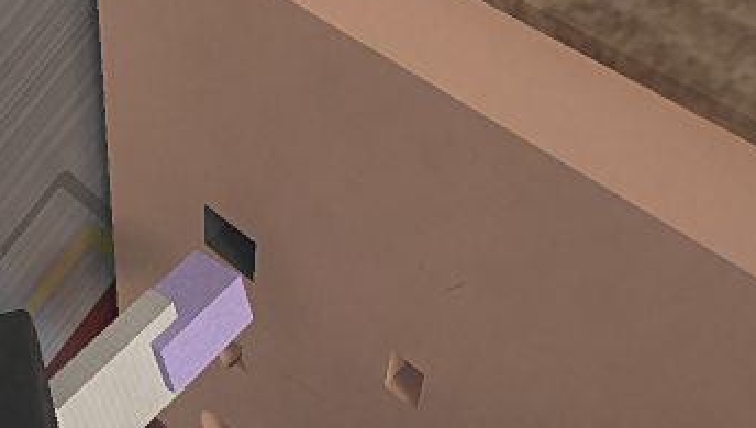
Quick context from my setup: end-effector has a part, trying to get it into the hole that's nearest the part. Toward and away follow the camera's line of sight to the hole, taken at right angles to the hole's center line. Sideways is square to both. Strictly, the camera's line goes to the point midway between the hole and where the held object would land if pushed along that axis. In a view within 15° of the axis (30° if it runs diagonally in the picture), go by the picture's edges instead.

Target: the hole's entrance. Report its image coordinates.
(229, 243)

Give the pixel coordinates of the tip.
(225, 283)

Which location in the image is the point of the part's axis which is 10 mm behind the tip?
(135, 368)

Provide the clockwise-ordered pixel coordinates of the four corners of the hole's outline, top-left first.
(204, 203), (255, 243), (253, 283), (204, 243)

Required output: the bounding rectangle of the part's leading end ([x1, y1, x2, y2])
[196, 248, 254, 318]

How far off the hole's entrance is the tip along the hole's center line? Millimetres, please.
3.9 mm

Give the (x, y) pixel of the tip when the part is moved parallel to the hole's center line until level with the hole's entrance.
(257, 253)

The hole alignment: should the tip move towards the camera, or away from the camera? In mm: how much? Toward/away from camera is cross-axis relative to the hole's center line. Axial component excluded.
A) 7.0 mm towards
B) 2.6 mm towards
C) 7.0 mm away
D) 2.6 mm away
D

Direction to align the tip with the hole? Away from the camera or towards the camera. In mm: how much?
2.6 mm away

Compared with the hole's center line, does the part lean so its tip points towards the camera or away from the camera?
Towards

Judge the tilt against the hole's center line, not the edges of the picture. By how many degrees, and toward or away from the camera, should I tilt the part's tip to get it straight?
2 degrees, away from the camera.

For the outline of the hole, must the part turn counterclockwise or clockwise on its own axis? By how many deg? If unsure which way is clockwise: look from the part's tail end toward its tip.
16° clockwise
